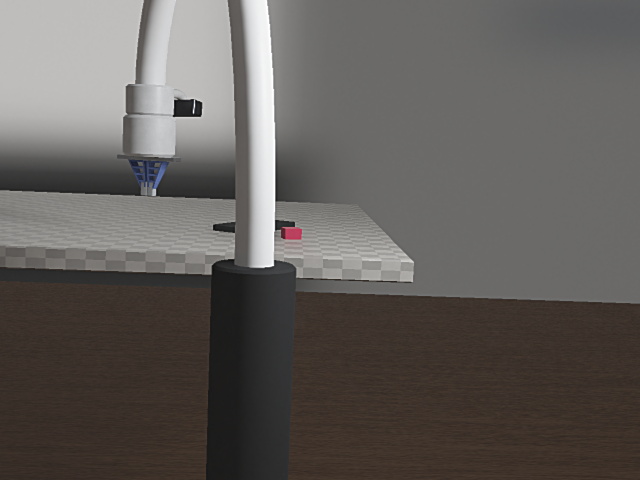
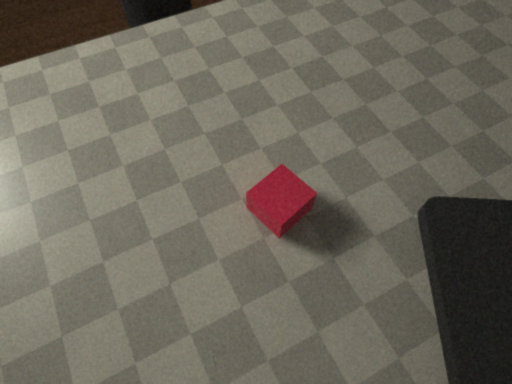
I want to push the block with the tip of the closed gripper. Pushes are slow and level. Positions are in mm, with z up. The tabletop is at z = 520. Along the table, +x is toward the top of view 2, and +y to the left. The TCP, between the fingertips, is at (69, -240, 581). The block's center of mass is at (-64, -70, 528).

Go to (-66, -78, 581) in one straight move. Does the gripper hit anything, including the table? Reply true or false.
false
